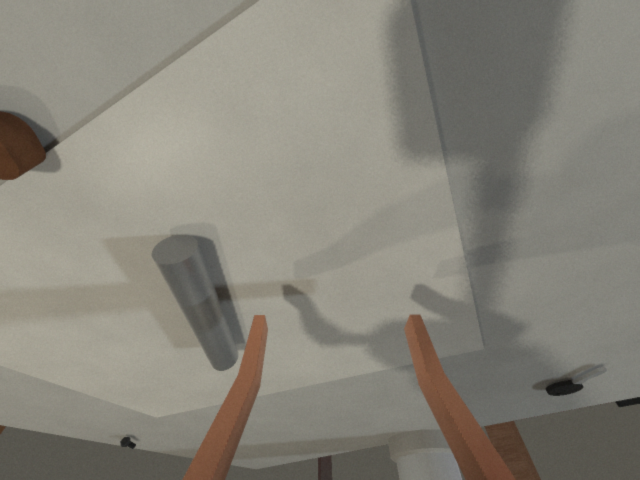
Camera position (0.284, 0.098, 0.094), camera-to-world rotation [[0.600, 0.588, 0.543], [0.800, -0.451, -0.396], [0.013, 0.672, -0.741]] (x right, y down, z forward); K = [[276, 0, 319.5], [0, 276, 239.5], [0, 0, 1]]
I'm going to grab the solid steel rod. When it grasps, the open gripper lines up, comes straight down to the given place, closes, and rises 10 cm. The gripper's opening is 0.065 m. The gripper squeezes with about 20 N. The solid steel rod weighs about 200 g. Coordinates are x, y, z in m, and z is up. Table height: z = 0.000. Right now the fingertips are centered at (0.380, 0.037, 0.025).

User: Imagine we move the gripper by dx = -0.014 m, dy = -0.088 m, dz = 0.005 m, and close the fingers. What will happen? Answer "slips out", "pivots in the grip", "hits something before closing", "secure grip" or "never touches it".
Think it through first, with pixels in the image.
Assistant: Open fingertips: (130, 374) and (249, 373)
Their height above the table: 0.031 m
Way in: clear.
Between the pads: nothing. They close 0.012 m short of it.
Answer: never touches it

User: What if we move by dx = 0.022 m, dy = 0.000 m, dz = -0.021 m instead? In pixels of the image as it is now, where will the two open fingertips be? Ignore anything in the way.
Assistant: (299, 306) and (414, 306)
